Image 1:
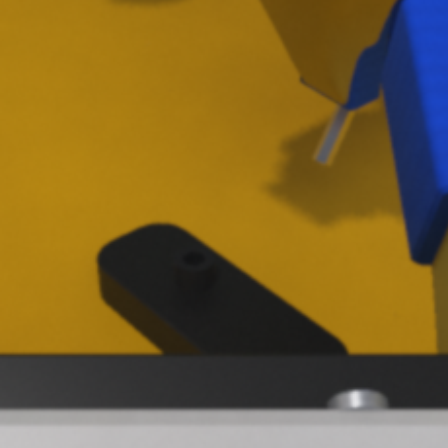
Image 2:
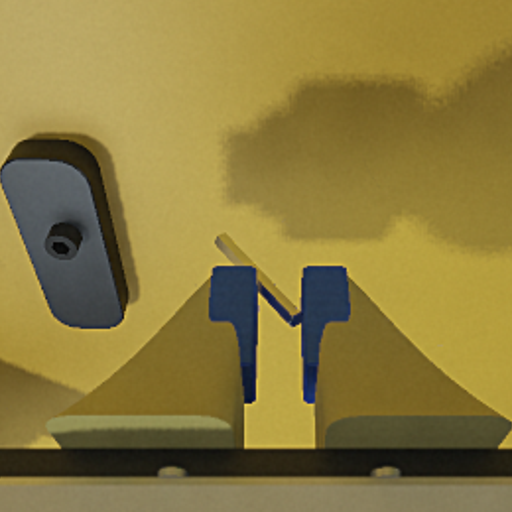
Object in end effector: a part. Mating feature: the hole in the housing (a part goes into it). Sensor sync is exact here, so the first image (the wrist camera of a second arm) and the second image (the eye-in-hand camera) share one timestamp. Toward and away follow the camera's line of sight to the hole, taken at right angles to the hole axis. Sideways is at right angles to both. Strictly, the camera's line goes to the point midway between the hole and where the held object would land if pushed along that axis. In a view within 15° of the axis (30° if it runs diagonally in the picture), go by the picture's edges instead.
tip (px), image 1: (321, 162)
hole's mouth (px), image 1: (194, 258)
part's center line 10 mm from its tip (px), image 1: (339, 122)
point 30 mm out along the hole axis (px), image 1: (188, 130)
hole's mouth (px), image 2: (60, 248)
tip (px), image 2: (221, 239)
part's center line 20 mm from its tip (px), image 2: (265, 286)
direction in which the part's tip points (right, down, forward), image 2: [-0.56, -0.61, 0.56]
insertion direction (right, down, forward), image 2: [0.00, -0.72, 0.69]
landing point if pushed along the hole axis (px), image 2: (221, 233)
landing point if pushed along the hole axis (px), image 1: (320, 172)
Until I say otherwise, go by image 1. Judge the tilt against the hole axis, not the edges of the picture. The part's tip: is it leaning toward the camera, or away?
toward
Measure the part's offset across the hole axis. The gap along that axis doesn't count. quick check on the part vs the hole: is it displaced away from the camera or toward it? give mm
away from the camera, 32.7 mm
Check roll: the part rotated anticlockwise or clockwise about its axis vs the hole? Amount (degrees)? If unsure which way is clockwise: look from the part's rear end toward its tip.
Hard to tell from this view: somewhere between 6° clockwise and 29° anticlockwise. I'd look again from closer, or from another side.
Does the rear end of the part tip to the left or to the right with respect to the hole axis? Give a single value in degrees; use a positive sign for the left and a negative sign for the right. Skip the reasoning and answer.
-25
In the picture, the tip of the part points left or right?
left
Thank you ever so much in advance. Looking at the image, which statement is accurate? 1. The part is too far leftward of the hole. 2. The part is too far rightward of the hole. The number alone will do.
2
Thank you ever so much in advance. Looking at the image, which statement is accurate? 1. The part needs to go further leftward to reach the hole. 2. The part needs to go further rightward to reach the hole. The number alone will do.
1
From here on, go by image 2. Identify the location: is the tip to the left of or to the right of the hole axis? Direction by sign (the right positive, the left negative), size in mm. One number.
37.3
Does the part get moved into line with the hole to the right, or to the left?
left
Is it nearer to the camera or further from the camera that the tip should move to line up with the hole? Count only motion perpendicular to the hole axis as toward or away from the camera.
further
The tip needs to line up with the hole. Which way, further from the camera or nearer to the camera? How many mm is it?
20.2 mm further
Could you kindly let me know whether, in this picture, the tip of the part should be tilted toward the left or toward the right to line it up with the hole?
The tip should be tilted toward the right.
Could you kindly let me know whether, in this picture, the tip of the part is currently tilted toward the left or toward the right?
The tip is tilted toward the left.
